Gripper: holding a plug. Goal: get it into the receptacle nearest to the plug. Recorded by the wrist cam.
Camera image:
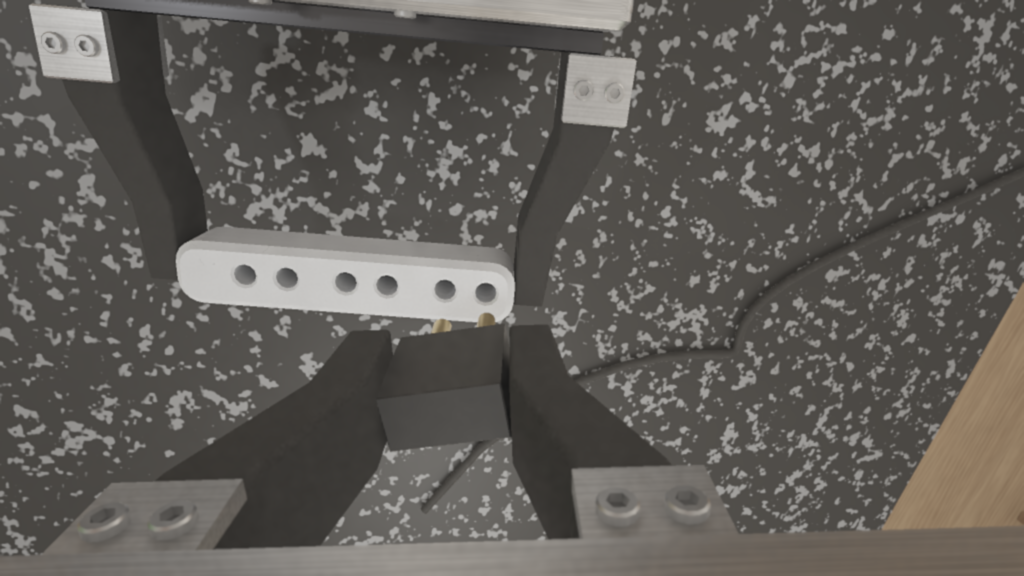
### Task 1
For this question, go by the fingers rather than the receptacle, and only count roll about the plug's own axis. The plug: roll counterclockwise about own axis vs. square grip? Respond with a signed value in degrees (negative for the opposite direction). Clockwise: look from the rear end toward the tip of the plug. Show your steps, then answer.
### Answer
Across its tip, its midline runs from (434, 327) to (495, 319)
Square in the fingers, that would run from (433, 324) to (495, 322)
So it's rolled about 7° counterclockwise
=> +7

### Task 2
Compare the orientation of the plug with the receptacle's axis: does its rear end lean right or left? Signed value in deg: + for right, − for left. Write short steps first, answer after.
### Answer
Tip at (464, 323)
30 mm back along its center line: (451, 382)
If it were straight, that would be at (456, 378)
The difference has a component of 3.9 px left
At about 4.59 px/mm, that's 3.9 / 4.59 = 0.8 mm
Its rear end leans asin(0.8 / 30) = 2° that way, so its tip points right
=> -2

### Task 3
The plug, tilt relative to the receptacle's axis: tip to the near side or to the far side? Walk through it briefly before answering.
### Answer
Tip at (464, 323)
30 mm back along its center line: (451, 382)
If it were straight, that would be at (456, 378)
The difference has a component of 4.9 px to the far side
At about 4.04 px/mm, that's 4.9 / 4.04 = 1.2 mm
Its rear end leans asin(1.2 / 30) = 2° that way, so its tip points to the near side
=> Near side

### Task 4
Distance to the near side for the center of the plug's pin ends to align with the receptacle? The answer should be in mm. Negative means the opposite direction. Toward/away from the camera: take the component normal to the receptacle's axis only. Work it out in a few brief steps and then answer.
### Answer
Tip at (464, 323), receptacle at (465, 291)
Gap along the axis ≈ 18.4 mm
Pushed straight in, it lands at (468, 298)
Its miss has a component of 6.1 px to the far side
Scale that way ≈ 3.17 px/mm
Offset = 6.1 / 3.17 = 1.9 mm
=> +1.9

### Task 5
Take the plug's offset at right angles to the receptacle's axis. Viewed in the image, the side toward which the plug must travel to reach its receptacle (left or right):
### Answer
Left

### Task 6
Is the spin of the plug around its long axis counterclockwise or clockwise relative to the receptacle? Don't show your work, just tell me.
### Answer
Counterclockwise

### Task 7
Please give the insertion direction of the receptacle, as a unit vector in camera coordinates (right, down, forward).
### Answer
[-0.01, -0.34, 0.94]
